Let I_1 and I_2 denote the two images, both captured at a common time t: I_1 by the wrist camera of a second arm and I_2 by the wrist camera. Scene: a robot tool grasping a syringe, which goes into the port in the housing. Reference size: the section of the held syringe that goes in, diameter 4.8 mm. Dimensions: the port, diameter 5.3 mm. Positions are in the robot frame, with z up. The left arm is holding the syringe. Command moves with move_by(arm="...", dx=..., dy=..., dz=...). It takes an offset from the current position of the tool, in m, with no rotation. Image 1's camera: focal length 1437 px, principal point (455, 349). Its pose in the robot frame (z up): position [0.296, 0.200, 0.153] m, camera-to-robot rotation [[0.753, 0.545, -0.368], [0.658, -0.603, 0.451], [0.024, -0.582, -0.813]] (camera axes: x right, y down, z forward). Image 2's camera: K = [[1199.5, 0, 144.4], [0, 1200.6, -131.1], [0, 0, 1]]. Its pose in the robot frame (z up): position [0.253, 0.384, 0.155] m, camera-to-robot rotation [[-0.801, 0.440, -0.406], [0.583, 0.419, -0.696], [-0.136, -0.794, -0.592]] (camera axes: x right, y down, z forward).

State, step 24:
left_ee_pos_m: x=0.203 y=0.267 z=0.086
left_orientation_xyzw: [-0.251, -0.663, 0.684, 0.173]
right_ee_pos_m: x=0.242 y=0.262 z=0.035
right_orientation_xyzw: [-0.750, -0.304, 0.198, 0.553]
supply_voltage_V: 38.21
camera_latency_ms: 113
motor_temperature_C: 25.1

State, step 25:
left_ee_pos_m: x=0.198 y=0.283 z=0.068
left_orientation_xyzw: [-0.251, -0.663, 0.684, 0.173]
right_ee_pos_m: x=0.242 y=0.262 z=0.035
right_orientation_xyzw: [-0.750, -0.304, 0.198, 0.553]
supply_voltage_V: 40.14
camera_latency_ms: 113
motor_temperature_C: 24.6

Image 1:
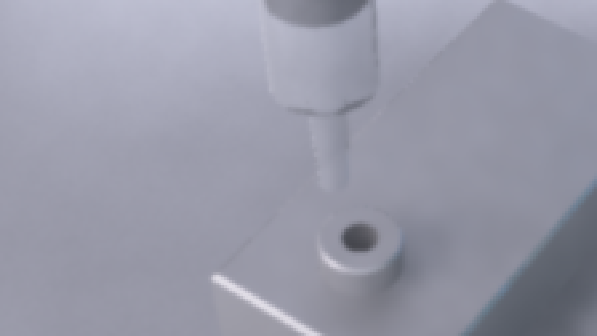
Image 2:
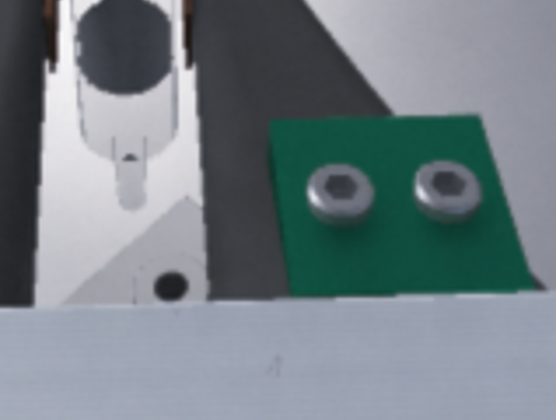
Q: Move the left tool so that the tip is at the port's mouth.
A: move_by(arm="left", dx=-0.001, dy=0.005, dz=-0.016)

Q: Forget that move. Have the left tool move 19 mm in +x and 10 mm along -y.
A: move_by(arm="left", dx=0.019, dy=-0.010, dz=0.000)
